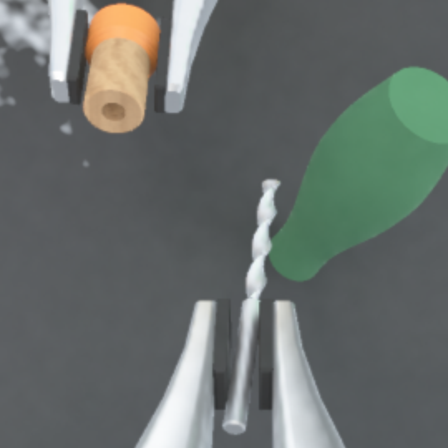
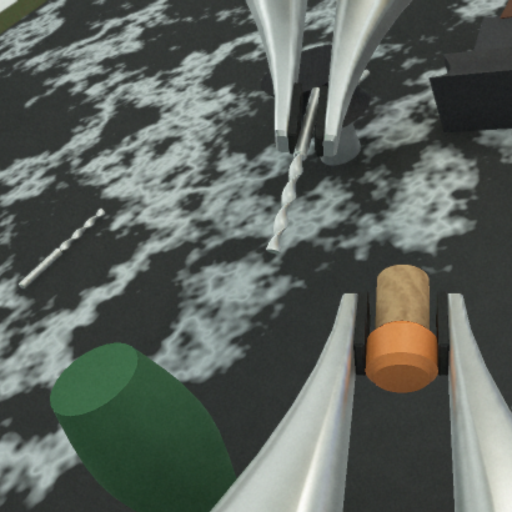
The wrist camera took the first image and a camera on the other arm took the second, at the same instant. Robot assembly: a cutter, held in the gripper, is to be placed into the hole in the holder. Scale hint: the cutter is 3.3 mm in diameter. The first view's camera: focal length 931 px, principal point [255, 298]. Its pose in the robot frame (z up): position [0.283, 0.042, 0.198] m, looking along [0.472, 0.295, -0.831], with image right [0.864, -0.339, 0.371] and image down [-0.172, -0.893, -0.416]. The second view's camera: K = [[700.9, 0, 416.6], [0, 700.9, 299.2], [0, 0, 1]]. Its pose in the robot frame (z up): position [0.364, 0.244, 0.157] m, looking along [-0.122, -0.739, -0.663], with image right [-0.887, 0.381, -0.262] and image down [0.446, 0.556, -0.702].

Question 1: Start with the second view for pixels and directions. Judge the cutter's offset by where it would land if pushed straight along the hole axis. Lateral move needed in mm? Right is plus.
28.4 mm

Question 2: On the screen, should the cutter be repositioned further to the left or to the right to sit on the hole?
It should be repositioned further to the right.

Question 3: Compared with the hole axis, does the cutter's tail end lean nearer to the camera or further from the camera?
nearer

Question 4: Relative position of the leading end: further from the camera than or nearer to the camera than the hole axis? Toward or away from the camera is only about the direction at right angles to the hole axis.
further

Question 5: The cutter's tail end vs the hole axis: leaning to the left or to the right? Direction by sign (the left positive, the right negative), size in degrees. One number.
-6

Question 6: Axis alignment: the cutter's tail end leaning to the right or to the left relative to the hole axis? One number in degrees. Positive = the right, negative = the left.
6
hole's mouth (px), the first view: [113, 111]
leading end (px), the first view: [271, 182]
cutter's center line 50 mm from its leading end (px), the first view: [236, 411]
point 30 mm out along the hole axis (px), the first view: [94, 237]
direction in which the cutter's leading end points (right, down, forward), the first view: [0.11, -0.74, 0.66]
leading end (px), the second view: [273, 251]
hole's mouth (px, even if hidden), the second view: [403, 279]
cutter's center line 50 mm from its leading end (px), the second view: [315, 99]
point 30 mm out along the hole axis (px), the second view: [404, 179]
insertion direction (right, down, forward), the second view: [0.00, 0.80, -0.59]
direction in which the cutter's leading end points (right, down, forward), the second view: [-0.11, 0.84, -0.54]
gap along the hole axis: 10.8 mm
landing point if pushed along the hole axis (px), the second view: [267, 289]
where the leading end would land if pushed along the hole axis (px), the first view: [271, 141]

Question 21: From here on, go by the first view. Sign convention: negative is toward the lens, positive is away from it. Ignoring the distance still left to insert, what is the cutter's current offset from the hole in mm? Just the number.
3.9

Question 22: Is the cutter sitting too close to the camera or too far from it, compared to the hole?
Too far
